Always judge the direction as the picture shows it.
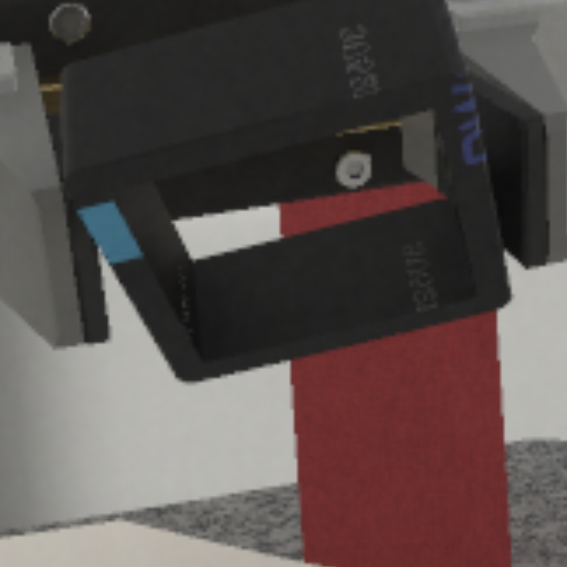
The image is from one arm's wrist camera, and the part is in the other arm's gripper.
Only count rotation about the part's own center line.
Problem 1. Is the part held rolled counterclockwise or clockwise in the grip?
counterclockwise
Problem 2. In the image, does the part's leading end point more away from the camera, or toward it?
toward
